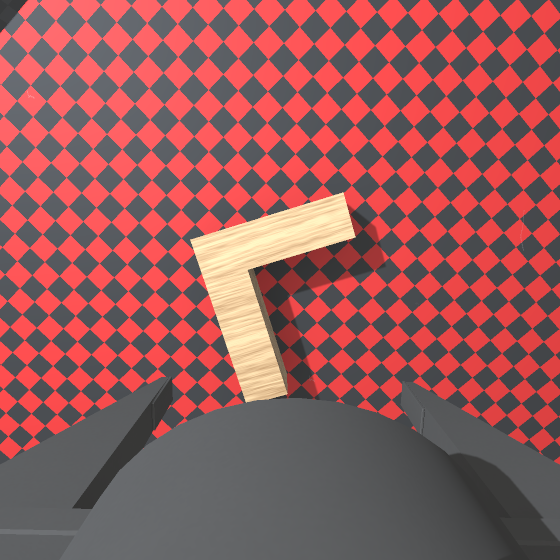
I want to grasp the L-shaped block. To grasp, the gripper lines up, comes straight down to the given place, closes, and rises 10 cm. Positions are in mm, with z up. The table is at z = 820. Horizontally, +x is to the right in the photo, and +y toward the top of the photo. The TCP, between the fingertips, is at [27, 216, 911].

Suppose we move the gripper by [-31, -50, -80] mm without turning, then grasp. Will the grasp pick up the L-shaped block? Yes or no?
No
